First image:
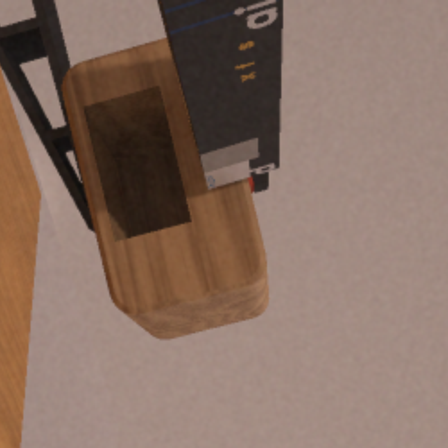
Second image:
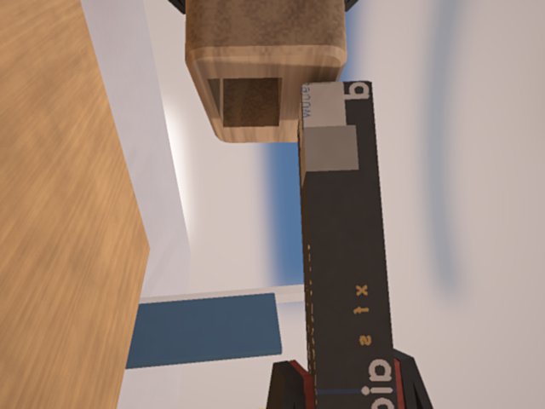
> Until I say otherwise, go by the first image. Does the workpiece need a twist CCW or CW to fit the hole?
It needs a 2° twist CW.

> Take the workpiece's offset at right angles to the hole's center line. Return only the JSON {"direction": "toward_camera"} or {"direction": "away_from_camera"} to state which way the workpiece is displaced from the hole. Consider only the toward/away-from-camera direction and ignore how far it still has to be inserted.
{"direction": "away_from_camera"}

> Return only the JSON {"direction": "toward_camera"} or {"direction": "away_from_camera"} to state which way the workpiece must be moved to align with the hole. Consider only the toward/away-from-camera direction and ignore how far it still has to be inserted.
{"direction": "toward_camera"}

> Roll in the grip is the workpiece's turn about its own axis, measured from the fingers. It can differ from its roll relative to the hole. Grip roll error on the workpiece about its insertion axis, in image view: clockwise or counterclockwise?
counterclockwise

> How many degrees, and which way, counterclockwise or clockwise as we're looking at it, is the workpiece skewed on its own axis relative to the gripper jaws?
14 degrees counterclockwise

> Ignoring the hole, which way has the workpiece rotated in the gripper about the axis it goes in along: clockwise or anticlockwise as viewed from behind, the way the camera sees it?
anticlockwise

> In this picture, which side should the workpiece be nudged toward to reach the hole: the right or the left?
It should be nudged toward the left.
